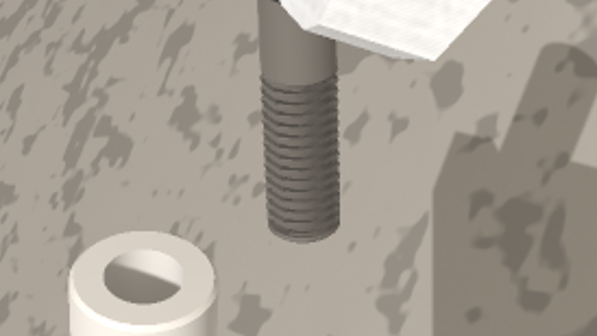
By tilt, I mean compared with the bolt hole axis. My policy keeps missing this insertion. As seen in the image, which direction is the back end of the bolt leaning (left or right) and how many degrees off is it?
Left, 5 degrees
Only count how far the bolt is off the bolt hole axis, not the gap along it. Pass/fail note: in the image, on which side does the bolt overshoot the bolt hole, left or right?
Right
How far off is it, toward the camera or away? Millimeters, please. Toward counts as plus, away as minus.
-5.3 mm
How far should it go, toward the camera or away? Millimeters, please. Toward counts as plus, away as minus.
+5.3 mm
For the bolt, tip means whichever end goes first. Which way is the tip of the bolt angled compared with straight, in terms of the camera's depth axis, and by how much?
Toward the camera, 6°
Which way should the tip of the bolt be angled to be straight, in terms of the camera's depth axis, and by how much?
Away from the camera, 6°
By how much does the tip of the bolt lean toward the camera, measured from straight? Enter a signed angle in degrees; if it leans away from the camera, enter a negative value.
6°
